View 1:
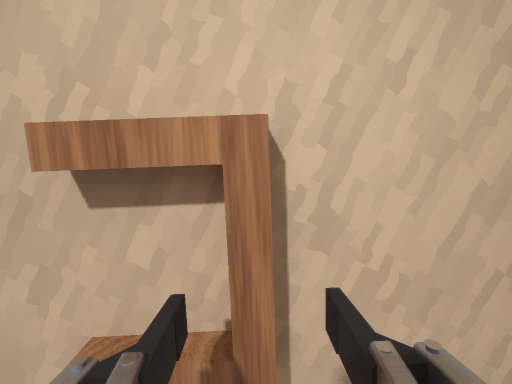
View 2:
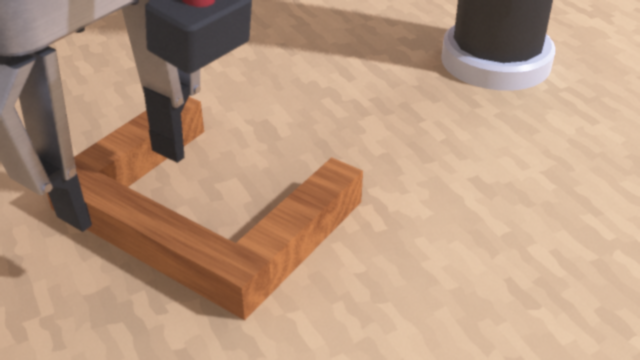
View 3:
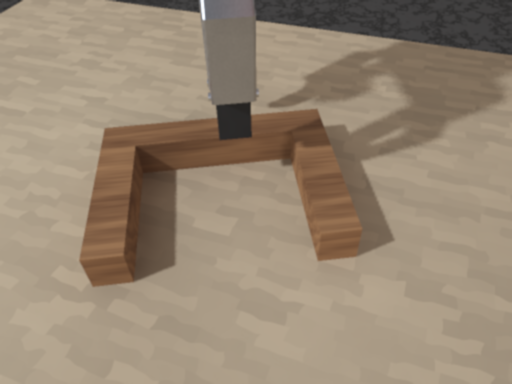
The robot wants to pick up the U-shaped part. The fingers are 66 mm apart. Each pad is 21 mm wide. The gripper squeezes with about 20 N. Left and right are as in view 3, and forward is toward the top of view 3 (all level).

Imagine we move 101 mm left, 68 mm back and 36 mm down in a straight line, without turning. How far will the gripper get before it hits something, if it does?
About 64 mm
